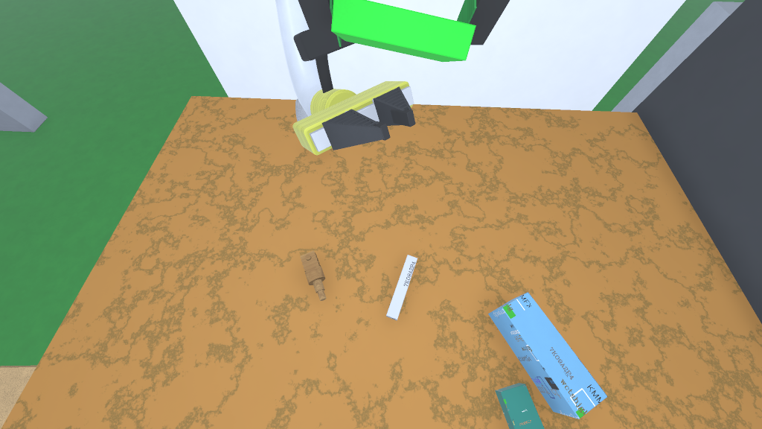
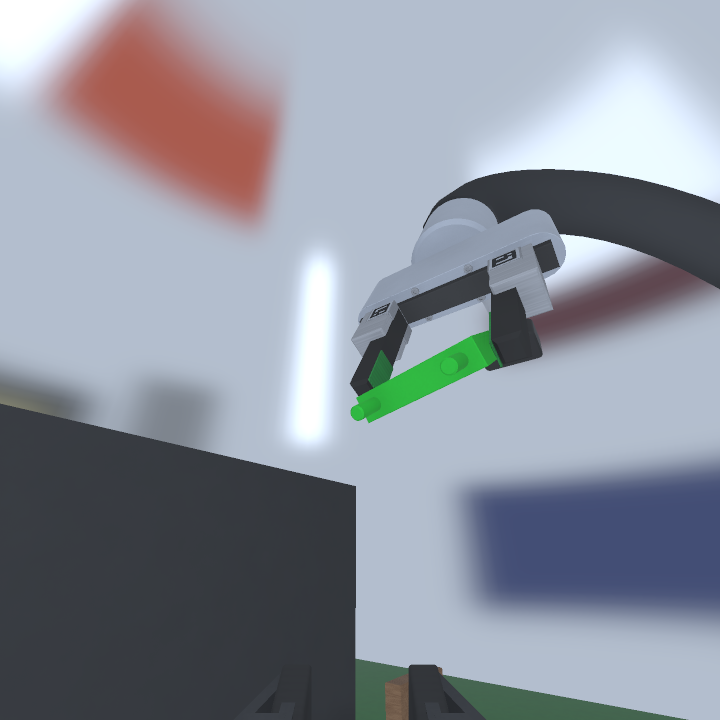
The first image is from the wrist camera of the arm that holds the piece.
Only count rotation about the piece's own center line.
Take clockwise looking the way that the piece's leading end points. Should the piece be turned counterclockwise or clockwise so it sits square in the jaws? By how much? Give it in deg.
10° counterclockwise
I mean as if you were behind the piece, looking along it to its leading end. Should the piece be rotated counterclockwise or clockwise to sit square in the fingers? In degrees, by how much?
10° counterclockwise
